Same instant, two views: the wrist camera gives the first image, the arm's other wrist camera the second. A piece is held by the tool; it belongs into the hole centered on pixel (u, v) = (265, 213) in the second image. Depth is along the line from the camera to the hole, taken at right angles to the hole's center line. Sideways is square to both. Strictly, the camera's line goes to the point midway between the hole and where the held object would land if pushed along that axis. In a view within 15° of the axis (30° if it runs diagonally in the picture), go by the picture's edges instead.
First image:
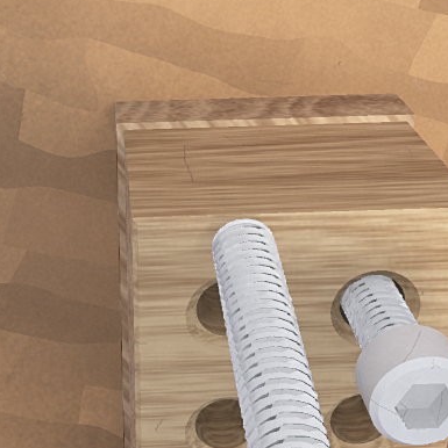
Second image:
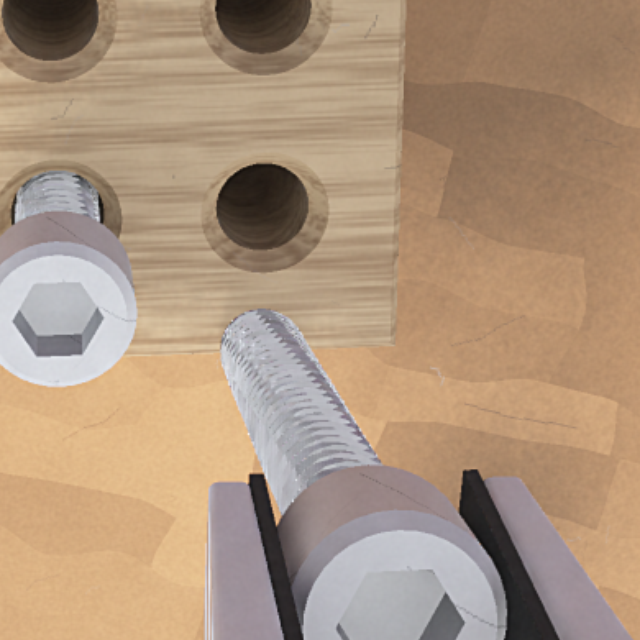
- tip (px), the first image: (242, 242)
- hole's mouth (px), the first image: (230, 314)
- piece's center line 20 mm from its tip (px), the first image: (262, 331)
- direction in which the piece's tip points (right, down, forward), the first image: [-0.04, -0.56, 0.83]
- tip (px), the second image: (260, 348)
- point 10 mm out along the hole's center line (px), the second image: (279, 247)
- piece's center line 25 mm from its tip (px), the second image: (298, 424)
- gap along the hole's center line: 3.5 mm
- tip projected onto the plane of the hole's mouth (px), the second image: (256, 334)
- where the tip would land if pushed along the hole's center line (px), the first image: (239, 232)
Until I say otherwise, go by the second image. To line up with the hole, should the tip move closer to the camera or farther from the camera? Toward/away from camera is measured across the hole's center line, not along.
closer
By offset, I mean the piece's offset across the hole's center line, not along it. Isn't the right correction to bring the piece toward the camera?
Yes
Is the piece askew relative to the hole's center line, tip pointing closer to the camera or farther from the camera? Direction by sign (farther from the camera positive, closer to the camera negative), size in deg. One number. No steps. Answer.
10
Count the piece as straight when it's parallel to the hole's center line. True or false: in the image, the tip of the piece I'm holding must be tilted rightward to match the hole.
True
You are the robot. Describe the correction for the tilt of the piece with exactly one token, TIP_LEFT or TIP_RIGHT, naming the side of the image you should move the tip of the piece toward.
TIP_RIGHT
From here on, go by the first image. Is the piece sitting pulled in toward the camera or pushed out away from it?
Pulled in toward the camera, 14.6 mm.
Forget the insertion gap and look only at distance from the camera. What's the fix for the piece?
Move it away from the camera.
